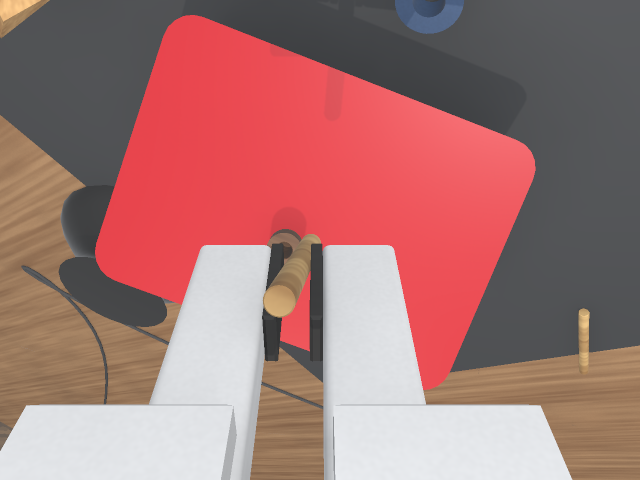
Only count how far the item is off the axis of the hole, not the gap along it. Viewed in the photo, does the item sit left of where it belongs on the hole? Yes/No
No
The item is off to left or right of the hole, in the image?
Right
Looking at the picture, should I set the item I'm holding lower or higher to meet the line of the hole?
lower
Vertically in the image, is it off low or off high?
High
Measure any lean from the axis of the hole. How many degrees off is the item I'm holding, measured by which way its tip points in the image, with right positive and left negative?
4°
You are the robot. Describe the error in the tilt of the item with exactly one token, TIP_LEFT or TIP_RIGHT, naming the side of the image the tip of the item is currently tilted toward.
TIP_RIGHT
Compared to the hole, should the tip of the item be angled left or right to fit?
Left.
